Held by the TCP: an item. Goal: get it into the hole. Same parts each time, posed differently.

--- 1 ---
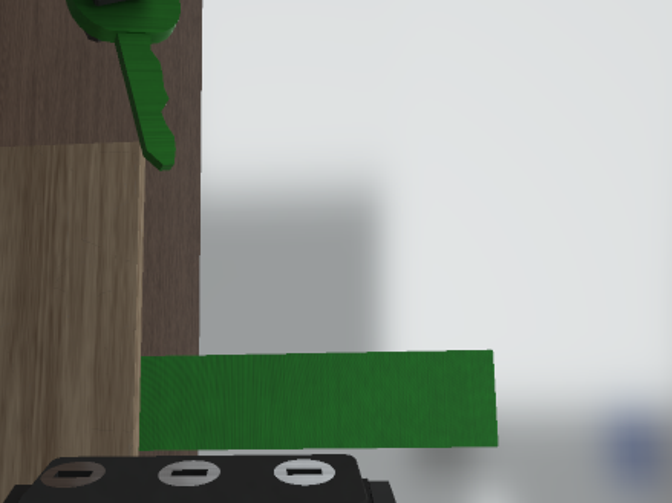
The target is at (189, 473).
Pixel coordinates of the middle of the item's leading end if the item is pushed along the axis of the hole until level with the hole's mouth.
(181, 473)

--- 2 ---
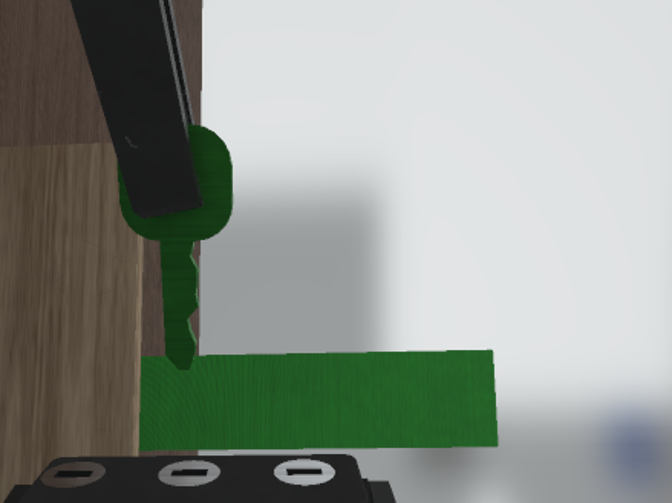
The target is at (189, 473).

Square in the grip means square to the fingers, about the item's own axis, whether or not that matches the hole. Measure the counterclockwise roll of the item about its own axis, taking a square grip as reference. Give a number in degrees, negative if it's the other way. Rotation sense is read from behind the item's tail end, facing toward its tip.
0

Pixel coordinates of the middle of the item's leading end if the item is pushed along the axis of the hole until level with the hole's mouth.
(189, 473)

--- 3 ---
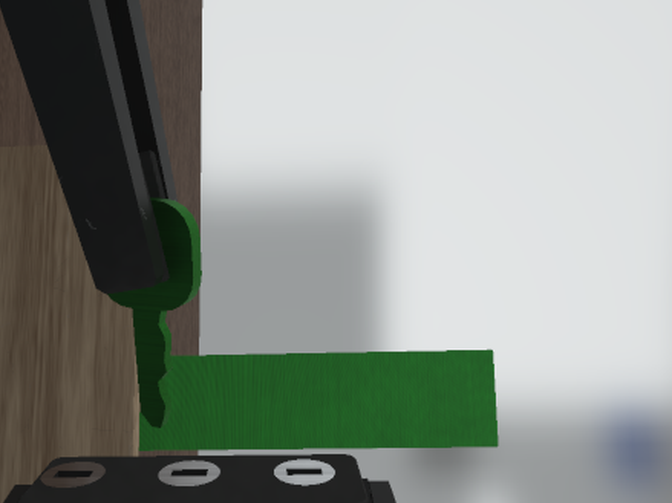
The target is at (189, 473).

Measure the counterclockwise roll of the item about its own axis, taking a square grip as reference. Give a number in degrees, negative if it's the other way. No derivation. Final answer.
-9

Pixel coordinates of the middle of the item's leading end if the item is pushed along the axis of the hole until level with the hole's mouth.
(161, 469)

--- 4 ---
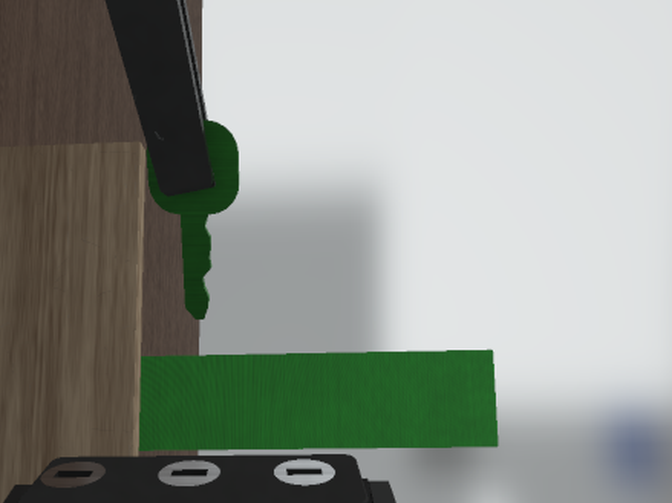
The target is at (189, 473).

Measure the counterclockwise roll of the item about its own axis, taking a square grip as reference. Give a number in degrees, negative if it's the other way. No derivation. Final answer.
0

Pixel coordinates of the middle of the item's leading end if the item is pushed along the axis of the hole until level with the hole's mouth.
(204, 420)

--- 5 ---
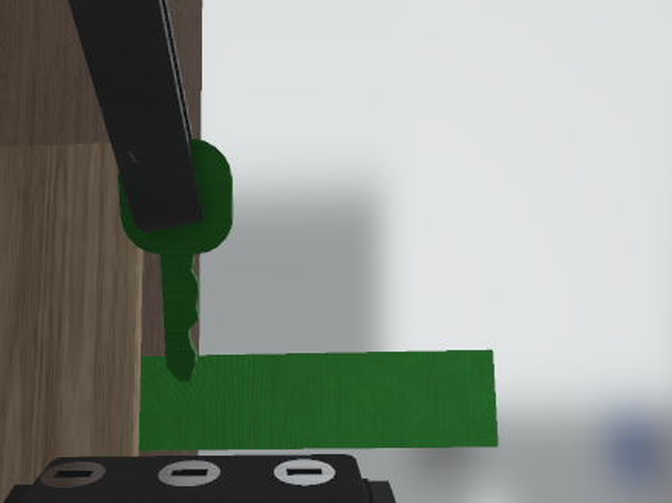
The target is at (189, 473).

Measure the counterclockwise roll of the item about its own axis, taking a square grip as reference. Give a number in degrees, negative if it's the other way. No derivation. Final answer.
-2

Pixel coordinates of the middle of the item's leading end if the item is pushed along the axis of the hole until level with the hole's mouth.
(189, 473)

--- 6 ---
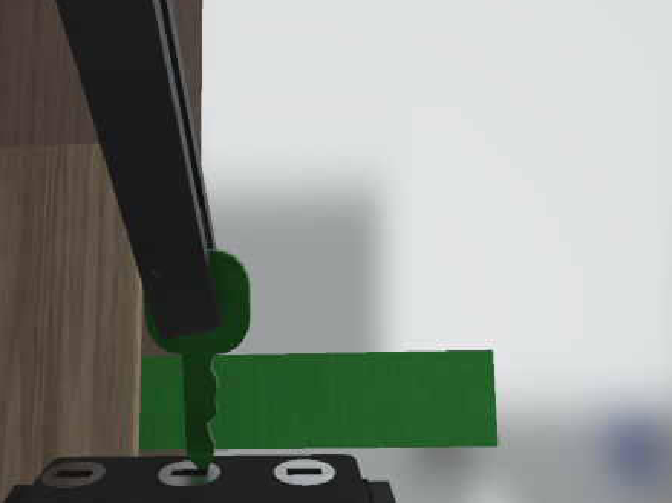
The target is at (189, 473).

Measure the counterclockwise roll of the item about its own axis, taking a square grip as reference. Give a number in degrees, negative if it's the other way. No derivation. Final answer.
0

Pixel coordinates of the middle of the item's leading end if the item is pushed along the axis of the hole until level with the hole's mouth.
(204, 467)

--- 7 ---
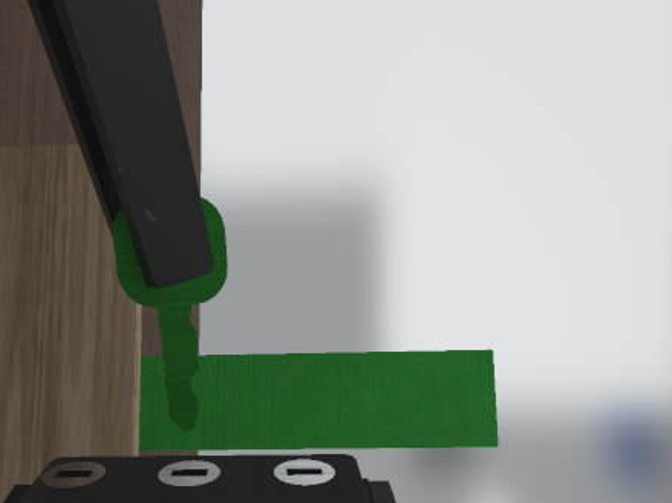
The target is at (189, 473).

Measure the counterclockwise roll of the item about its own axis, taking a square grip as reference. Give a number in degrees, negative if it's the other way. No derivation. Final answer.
-12

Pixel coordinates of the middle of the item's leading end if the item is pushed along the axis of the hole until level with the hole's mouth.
(189, 476)

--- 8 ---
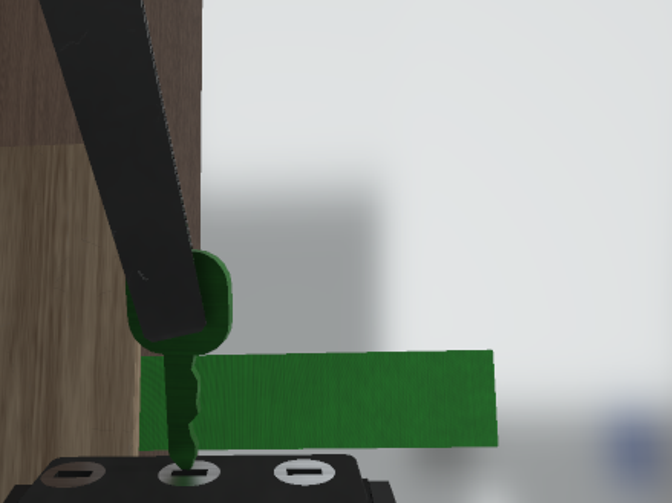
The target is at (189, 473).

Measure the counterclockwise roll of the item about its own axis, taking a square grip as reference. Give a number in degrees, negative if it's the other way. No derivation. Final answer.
-16

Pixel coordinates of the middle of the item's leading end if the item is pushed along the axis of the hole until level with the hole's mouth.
(187, 467)
